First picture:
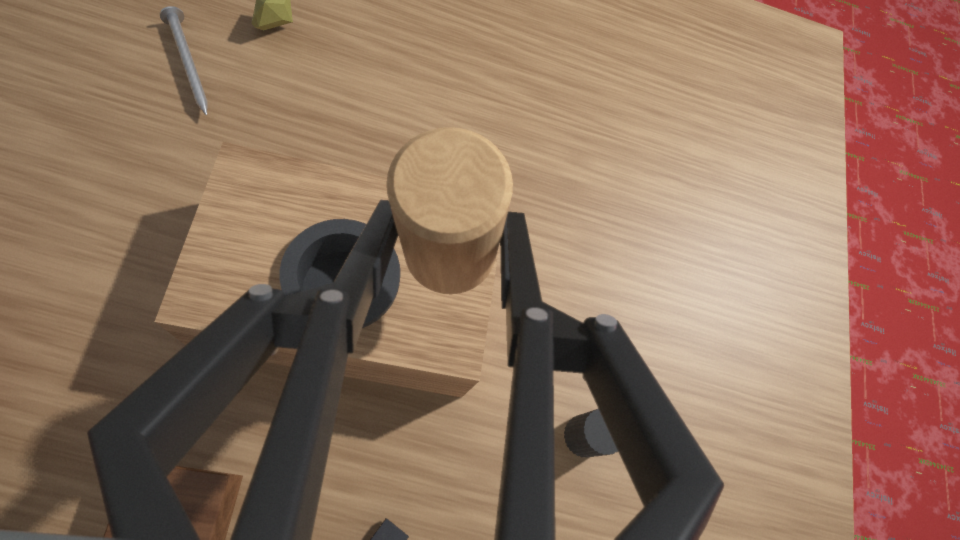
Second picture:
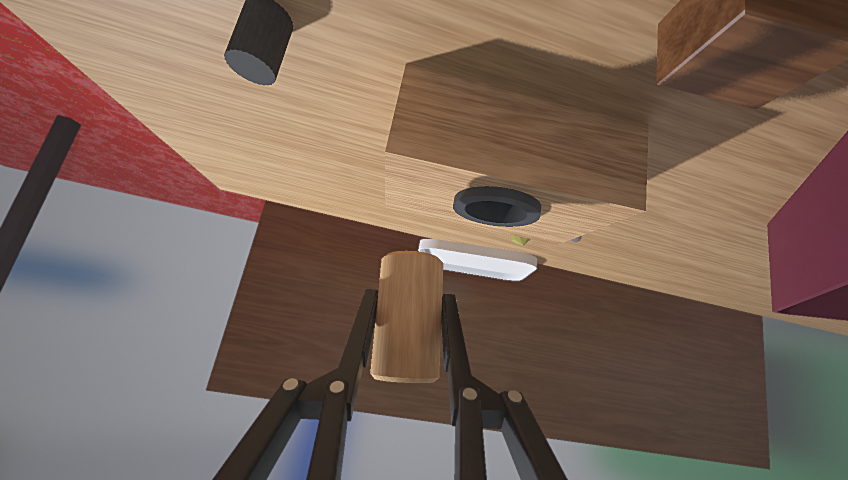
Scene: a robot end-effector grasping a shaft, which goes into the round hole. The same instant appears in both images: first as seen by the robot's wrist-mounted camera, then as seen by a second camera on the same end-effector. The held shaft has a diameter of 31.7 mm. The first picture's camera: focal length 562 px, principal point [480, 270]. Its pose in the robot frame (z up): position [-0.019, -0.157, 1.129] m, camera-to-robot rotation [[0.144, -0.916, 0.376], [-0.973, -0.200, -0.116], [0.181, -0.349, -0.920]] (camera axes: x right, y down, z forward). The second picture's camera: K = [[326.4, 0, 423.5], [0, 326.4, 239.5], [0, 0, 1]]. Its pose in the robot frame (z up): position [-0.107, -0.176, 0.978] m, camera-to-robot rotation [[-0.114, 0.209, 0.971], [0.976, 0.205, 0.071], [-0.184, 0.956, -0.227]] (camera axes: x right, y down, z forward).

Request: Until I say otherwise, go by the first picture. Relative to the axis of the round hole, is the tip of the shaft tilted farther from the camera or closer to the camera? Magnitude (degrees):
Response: 5° farther

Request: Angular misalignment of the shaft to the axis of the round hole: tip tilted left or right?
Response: right
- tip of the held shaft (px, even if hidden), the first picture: [450, 251]
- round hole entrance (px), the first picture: [341, 271]
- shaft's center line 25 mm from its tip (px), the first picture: [450, 226]
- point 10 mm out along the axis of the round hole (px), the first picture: [340, 262]
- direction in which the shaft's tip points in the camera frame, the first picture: [-0.05, 0.27, 0.96]
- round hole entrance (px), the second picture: [495, 213]
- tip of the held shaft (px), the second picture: [412, 258]
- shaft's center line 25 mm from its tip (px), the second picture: [409, 307]
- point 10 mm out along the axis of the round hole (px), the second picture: [492, 230]
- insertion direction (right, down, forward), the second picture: [0.18, -0.96, 0.23]
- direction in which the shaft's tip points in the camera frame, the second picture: [0.05, -0.95, 0.32]
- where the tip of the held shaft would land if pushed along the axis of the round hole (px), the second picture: [424, 200]
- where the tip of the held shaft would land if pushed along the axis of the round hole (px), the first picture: [439, 281]

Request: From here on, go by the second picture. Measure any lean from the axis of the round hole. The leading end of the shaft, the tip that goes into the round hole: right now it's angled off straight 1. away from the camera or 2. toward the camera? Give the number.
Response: 1
